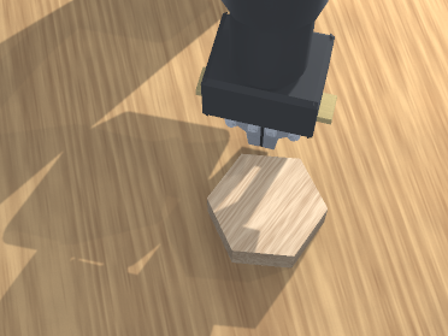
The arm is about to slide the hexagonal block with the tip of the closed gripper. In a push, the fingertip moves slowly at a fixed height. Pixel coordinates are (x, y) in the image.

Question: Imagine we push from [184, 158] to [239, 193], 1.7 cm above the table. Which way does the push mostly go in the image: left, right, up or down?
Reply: right

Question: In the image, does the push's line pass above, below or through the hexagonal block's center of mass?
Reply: Through it

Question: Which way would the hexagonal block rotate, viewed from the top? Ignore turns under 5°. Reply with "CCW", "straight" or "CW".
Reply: straight
